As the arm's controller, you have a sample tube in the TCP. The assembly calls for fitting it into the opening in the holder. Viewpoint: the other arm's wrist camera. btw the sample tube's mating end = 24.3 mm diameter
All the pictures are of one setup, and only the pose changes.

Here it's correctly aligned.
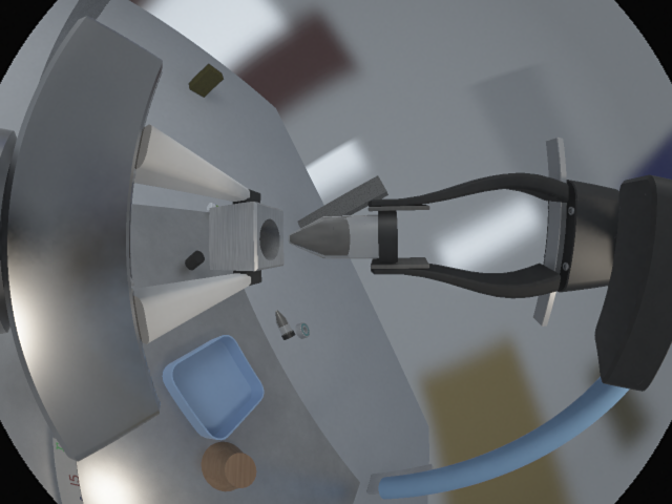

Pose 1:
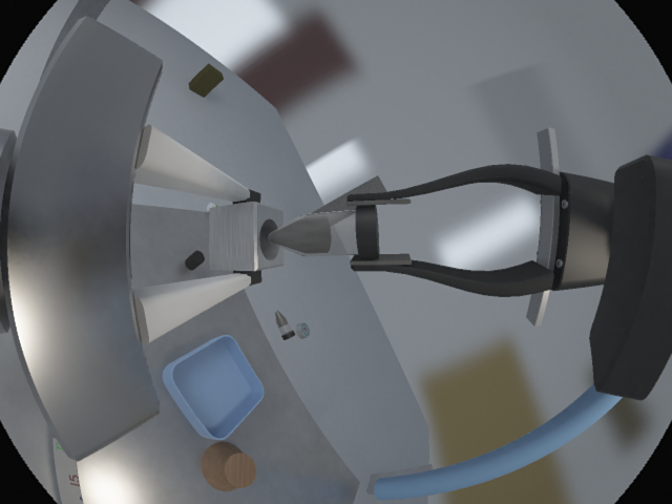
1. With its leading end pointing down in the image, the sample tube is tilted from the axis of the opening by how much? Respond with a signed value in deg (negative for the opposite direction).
2

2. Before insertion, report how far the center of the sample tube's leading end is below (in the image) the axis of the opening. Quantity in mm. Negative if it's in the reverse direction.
-1.0

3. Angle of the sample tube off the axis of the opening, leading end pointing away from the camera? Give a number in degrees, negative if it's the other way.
0
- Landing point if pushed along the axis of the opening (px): (266, 238)

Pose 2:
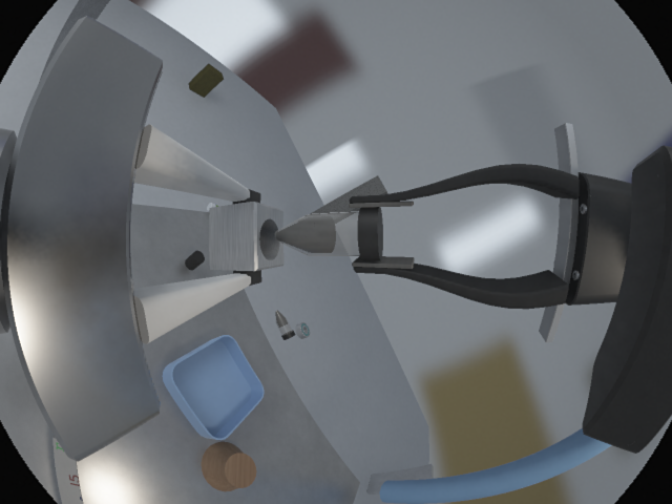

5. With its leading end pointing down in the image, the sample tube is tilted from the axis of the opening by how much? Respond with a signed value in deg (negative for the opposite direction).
0

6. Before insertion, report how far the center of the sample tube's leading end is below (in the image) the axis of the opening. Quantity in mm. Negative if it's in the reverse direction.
-2.1

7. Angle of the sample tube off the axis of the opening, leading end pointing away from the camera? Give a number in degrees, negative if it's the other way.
4
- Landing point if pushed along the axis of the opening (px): (269, 236)

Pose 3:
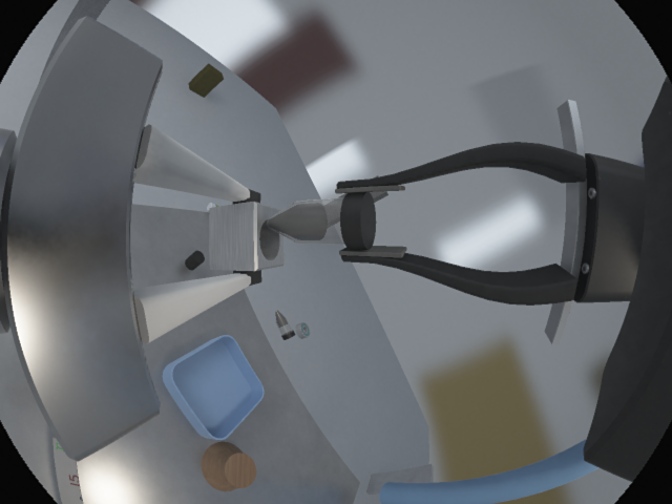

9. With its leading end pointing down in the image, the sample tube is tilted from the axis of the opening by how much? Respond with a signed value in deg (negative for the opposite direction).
-2

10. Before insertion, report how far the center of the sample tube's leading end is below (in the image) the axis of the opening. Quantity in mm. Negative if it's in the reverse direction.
-10.4

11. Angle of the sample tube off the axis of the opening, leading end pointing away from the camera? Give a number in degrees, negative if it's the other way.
10
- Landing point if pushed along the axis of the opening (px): (268, 223)

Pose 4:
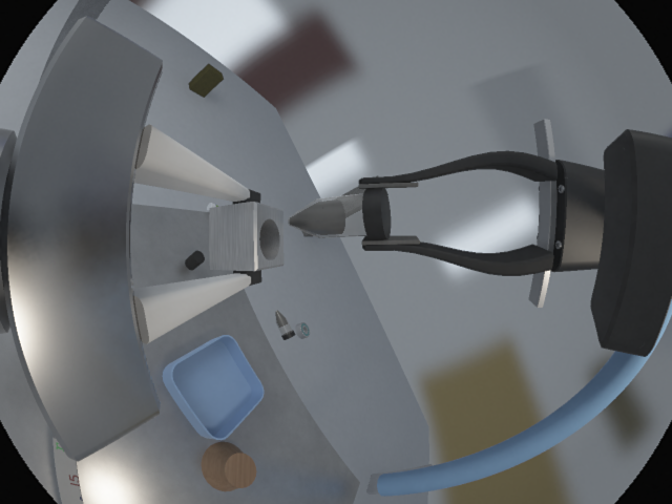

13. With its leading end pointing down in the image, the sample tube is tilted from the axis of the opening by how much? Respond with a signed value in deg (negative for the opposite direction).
2

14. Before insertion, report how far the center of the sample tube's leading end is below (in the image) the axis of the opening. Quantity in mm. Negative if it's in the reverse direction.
-11.1

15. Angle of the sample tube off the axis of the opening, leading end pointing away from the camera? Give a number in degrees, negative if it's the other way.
9
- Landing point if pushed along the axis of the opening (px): (277, 222)

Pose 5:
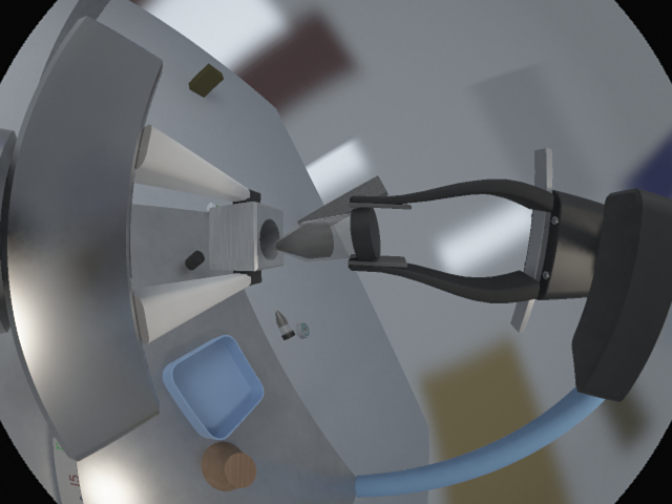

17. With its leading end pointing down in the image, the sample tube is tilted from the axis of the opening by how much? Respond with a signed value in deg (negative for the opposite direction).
6

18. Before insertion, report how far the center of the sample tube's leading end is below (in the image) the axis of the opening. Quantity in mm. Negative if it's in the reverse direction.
4.2

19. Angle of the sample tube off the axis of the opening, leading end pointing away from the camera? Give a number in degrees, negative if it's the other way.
6
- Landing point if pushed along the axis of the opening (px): (273, 246)

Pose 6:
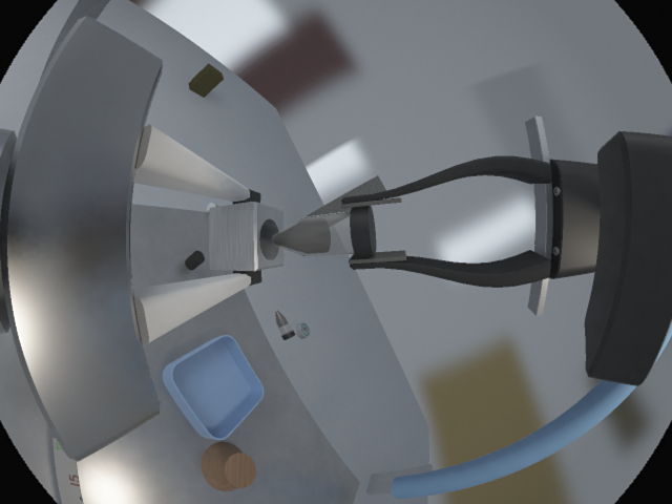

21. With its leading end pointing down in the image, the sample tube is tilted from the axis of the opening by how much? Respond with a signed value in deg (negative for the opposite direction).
3

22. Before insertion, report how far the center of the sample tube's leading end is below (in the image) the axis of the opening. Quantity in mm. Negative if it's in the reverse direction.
0.4

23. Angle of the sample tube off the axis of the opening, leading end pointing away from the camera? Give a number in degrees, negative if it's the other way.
3
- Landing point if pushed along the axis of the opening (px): (273, 240)

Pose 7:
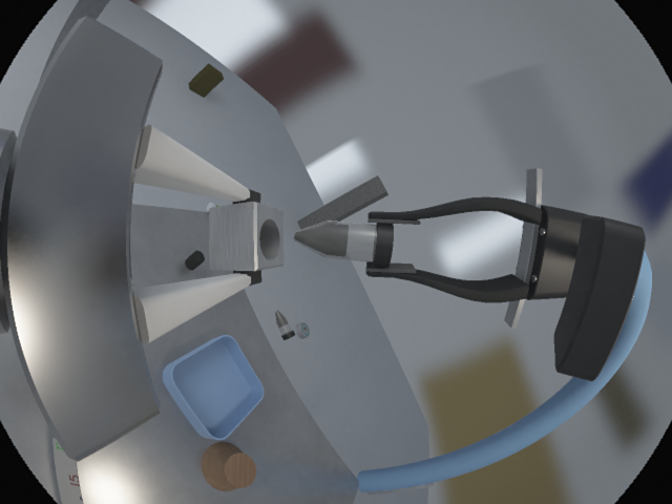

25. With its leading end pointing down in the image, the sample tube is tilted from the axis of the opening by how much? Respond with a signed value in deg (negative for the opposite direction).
-7

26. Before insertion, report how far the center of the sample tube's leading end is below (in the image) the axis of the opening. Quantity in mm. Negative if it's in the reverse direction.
-1.7

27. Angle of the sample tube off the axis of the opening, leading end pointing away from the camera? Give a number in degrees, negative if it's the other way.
-7
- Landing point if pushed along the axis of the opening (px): (280, 236)
